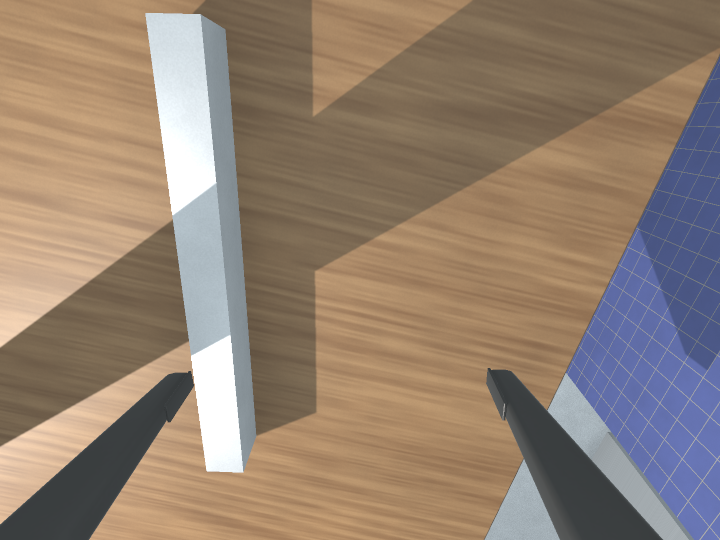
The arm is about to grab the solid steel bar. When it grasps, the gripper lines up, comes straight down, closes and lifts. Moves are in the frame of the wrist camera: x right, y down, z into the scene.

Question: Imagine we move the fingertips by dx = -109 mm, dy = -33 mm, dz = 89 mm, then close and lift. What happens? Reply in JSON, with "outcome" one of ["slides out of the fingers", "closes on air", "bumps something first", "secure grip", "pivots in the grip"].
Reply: {"outcome": "bumps something first"}

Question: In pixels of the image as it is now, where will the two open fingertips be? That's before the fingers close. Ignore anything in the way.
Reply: (45, 264) and (208, 261)

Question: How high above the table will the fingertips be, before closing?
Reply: 3 mm

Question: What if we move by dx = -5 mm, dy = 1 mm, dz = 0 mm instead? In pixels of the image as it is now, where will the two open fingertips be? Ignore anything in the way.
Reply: (174, 382) and (467, 379)
